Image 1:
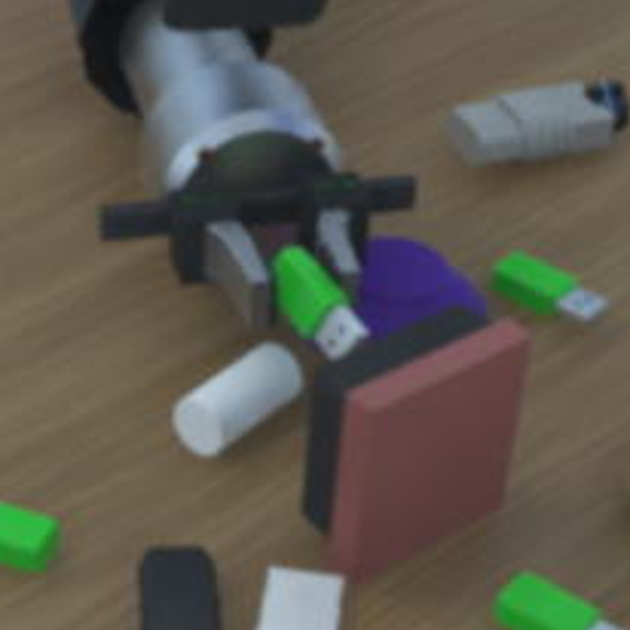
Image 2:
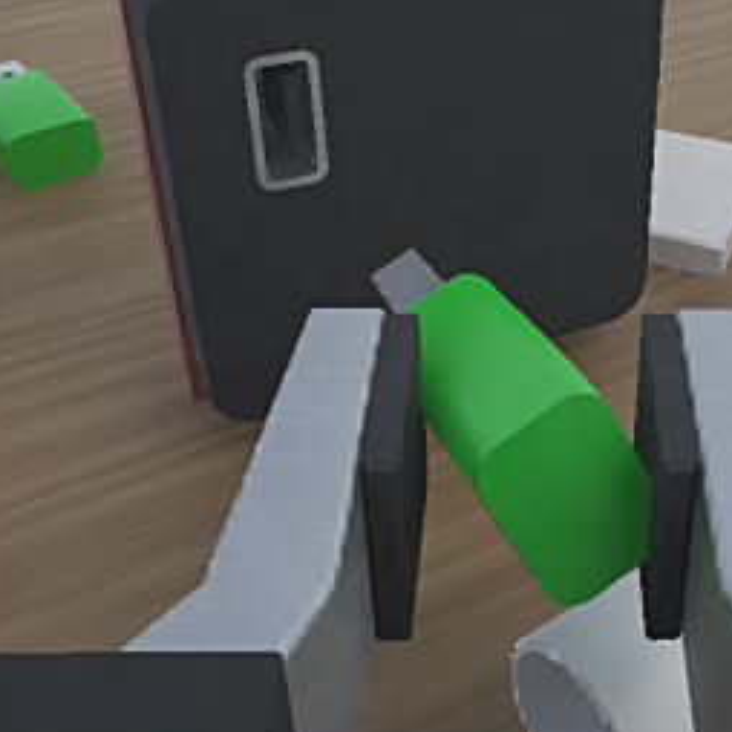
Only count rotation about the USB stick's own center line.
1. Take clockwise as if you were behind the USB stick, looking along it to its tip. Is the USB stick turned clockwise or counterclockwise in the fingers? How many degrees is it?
29 deg counterclockwise
